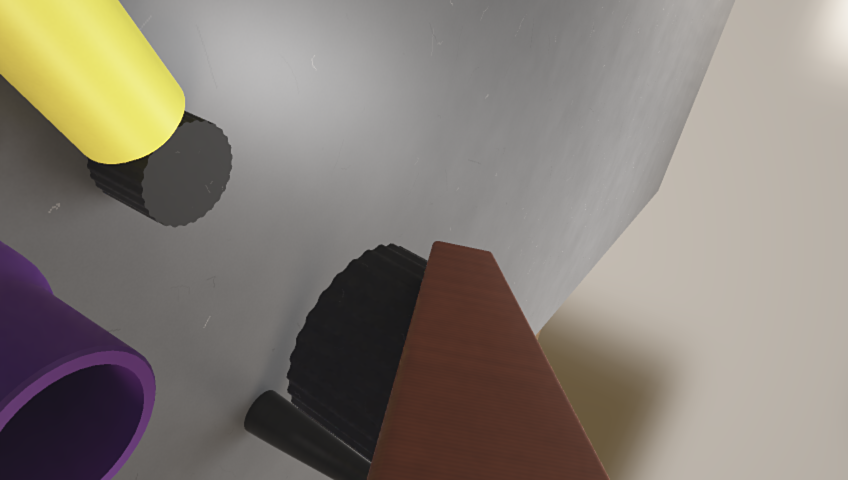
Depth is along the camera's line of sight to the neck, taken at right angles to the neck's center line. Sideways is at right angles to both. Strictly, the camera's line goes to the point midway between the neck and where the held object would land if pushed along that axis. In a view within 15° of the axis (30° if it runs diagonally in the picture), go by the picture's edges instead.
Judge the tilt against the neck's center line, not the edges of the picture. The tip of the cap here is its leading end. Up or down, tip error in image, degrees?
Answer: Up 3°
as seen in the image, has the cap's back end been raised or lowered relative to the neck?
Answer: it's been lowered.
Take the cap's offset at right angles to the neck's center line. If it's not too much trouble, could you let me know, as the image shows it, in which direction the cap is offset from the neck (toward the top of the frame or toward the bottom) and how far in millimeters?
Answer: Toward the top of the frame, 30.3 mm
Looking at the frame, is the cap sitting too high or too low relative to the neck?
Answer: Too high
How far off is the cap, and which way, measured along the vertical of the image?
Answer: 30.3 mm toward the top
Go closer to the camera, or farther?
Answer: Closer.
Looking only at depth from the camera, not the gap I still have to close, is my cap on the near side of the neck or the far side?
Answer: It's on the far side.
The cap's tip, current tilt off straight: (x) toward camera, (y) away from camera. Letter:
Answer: y
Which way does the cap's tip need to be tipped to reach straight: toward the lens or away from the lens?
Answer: Toward the lens, by 2°.
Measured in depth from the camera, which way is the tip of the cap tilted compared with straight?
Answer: Away from the camera
